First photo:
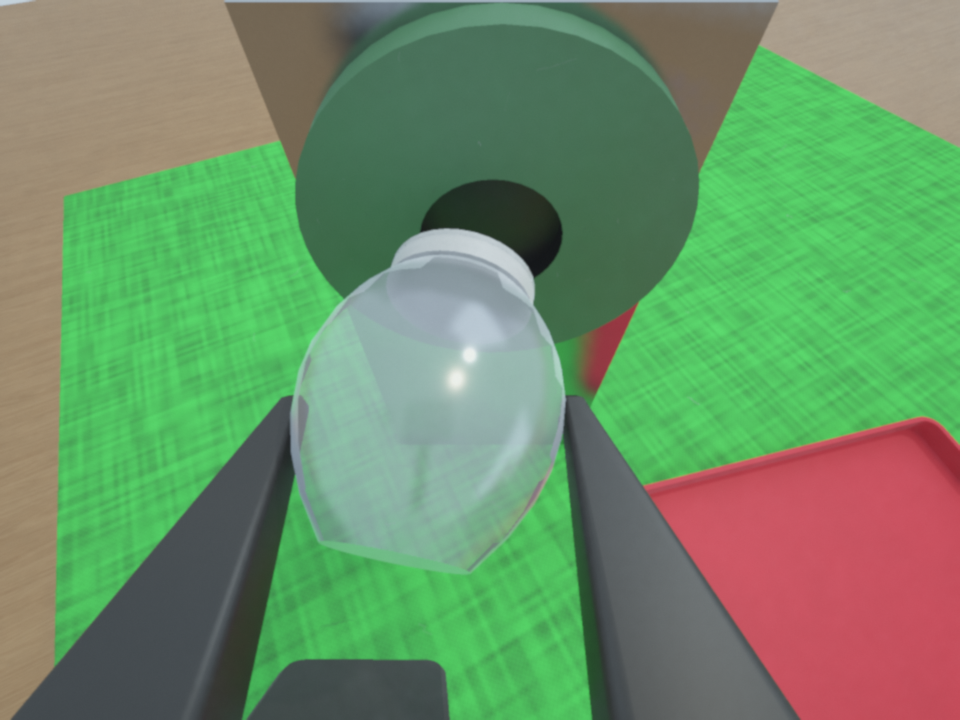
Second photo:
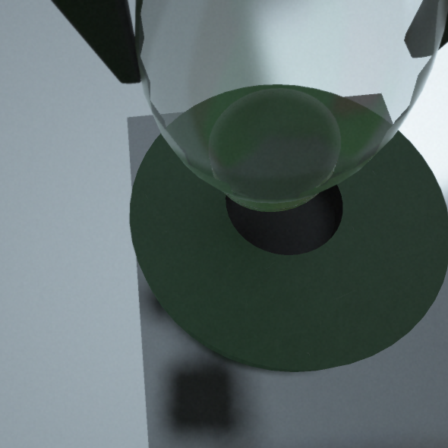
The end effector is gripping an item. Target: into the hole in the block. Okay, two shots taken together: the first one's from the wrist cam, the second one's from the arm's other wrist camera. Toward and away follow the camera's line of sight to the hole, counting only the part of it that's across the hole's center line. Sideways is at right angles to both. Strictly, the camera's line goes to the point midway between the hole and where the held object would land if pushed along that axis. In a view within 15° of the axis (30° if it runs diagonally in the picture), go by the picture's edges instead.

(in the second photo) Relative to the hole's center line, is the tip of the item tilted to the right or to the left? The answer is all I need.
right
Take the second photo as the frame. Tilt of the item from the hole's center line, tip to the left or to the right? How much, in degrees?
right, 7 deg
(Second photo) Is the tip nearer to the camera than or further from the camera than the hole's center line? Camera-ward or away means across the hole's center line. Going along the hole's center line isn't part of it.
further
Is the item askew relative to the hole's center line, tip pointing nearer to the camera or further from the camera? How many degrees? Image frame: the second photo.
further, 7 deg
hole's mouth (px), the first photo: (491, 242)
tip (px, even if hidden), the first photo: (466, 270)
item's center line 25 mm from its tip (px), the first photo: (443, 364)
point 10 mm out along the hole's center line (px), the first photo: (491, 271)
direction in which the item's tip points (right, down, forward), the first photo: [0.17, -0.85, 0.50]
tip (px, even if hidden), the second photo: (271, 164)
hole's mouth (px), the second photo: (284, 200)
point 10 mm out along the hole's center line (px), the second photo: (292, 181)
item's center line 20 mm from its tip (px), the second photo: (274, 112)
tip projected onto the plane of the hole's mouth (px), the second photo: (263, 192)
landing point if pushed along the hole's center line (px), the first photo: (467, 230)
